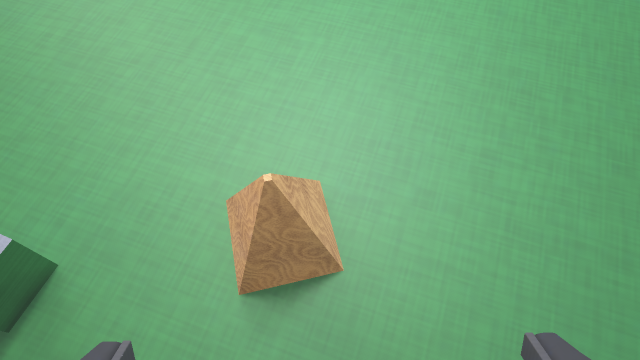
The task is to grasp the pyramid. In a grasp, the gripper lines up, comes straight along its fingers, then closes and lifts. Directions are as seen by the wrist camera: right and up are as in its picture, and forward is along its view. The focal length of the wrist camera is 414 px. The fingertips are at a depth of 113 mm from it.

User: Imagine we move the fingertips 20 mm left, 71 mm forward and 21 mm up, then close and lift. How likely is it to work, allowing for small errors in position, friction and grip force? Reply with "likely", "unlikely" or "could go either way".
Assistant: unlikely

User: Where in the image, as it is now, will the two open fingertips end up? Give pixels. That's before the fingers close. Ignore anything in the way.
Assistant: [160, 237] and [398, 231]

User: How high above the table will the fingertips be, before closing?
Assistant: 29 mm

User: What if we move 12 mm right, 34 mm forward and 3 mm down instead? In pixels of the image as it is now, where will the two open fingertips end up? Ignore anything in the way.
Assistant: [210, 318] and [508, 312]
